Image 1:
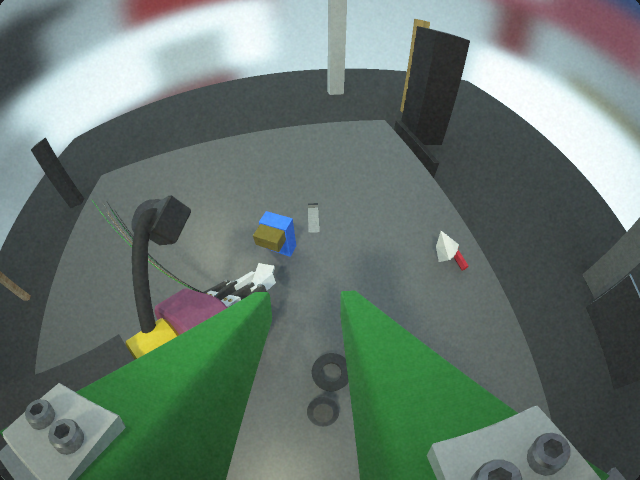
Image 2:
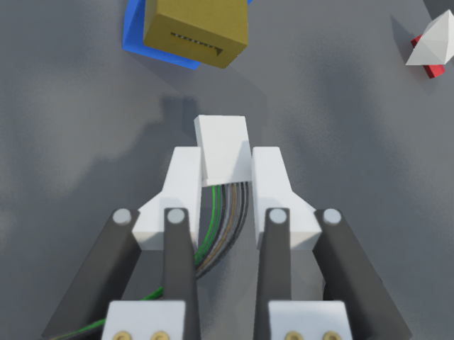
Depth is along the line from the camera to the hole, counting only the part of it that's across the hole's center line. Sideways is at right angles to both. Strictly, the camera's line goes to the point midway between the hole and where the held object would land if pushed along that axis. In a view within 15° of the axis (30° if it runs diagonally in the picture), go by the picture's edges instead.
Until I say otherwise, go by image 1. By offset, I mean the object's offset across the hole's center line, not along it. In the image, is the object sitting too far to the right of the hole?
Yes
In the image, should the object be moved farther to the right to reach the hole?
No
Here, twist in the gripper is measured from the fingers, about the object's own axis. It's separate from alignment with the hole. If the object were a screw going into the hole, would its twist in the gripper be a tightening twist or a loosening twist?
It would be a tightening twist of 29 degrees.
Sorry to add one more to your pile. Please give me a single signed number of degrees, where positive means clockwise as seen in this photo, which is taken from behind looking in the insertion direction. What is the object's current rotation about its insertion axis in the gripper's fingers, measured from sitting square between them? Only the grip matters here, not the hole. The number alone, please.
29
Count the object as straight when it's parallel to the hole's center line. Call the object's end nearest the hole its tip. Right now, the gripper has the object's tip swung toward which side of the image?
Left
